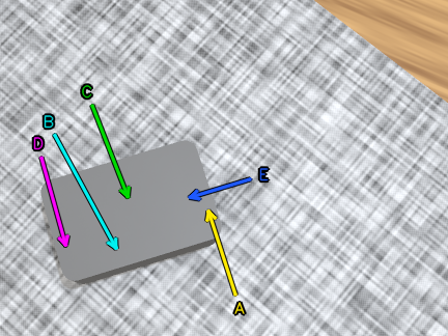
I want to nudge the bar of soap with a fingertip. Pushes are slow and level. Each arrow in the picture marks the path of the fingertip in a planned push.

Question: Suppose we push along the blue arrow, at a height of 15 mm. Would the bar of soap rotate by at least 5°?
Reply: No

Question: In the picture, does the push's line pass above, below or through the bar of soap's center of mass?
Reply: Through it

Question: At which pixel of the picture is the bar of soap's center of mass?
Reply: [132, 213]
